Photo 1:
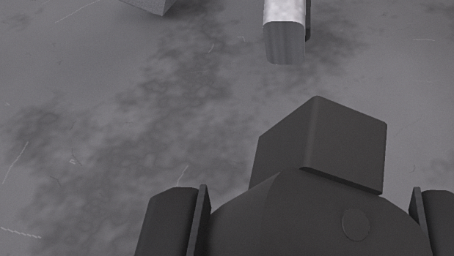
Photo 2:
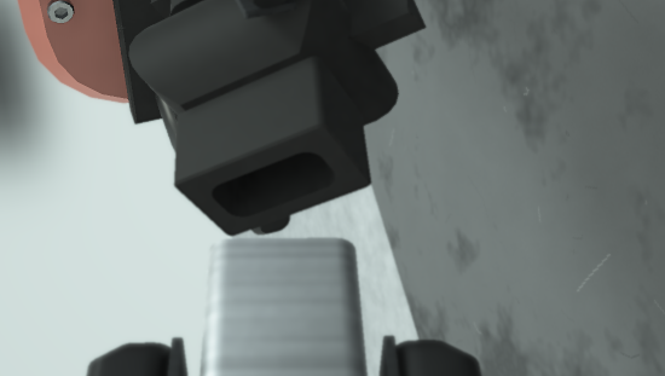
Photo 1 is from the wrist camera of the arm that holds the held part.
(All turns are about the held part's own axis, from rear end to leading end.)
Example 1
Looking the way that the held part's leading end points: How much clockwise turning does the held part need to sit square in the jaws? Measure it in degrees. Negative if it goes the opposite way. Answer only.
-29

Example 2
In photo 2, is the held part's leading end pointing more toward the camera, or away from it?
toward
